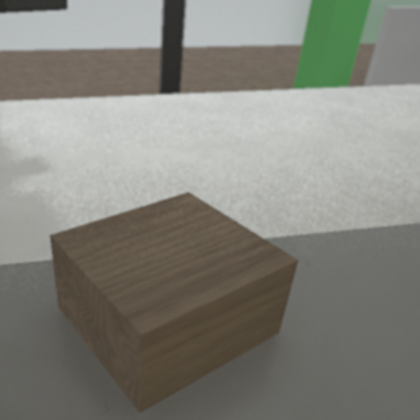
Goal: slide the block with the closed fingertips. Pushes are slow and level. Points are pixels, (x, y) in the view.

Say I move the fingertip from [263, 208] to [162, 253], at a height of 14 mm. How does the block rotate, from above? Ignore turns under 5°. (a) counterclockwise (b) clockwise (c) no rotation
a
